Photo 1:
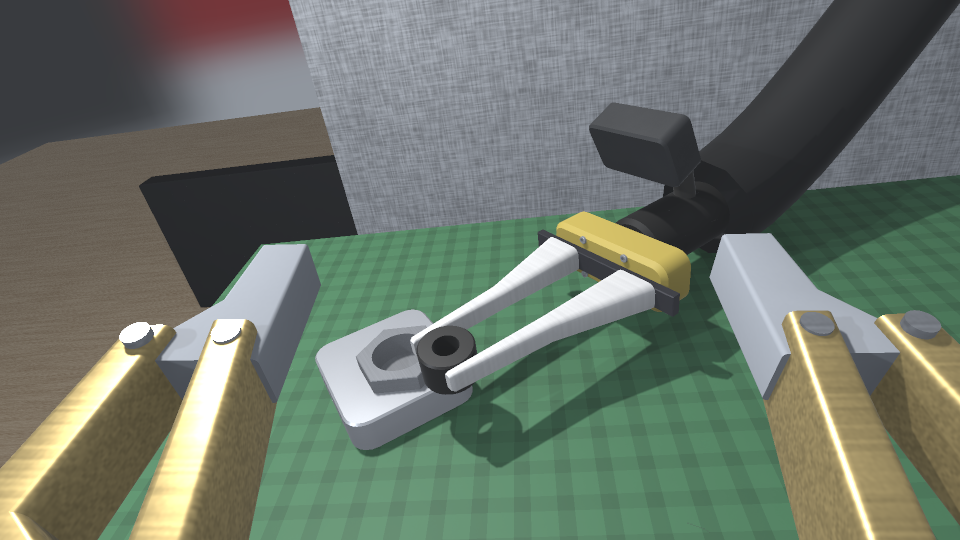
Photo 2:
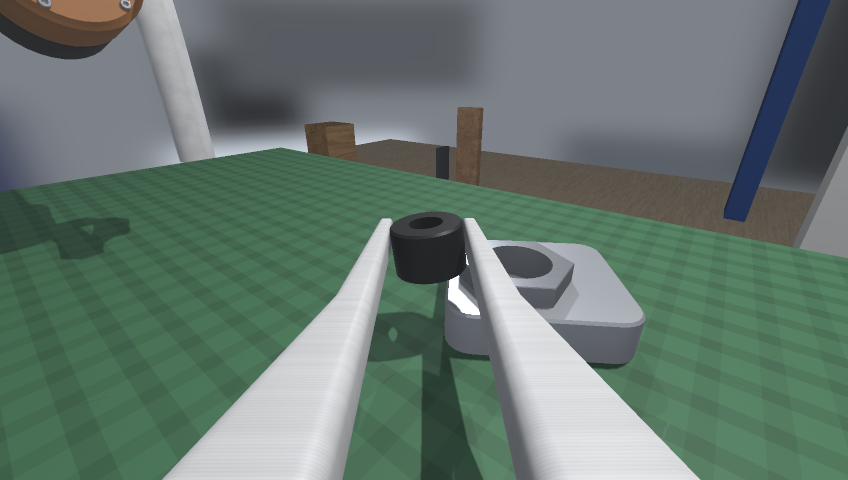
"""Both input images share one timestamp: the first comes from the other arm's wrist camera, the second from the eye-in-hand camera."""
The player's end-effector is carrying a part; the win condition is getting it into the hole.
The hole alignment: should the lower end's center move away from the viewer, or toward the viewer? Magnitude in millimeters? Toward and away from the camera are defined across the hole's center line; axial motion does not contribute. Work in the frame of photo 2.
18 mm away

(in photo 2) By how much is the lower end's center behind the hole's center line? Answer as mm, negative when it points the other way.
-18

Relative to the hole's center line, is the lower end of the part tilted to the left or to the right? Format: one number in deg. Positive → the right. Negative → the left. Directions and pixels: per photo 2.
6

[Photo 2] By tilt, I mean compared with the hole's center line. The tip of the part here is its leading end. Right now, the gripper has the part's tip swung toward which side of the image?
Right

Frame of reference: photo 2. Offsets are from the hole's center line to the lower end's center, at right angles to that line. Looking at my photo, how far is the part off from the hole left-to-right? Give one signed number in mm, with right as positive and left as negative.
-39 mm

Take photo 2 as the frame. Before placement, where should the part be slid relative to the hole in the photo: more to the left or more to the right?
It should be slid more to the right.

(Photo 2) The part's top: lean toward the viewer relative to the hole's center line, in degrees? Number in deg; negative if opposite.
-1

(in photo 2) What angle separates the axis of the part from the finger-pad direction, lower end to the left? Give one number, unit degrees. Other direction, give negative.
-6

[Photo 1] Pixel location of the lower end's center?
(451, 371)

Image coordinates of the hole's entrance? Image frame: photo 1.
(399, 351)

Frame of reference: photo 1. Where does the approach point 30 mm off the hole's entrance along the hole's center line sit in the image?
(387, 311)

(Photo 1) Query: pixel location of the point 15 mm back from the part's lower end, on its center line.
(447, 353)

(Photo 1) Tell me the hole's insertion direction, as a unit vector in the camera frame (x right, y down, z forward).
[0.14, 0.84, 0.53]

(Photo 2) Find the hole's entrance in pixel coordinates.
(516, 260)

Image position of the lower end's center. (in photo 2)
(431, 266)

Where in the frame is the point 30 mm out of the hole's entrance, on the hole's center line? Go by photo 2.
(522, 201)

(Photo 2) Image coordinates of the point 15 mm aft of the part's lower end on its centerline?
(427, 235)

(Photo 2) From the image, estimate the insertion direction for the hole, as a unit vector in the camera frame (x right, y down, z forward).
[0.01, 0.91, 0.41]

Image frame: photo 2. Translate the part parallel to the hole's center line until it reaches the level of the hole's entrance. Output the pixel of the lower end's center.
(431, 273)

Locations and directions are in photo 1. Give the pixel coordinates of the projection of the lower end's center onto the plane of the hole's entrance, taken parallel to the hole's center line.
(452, 376)
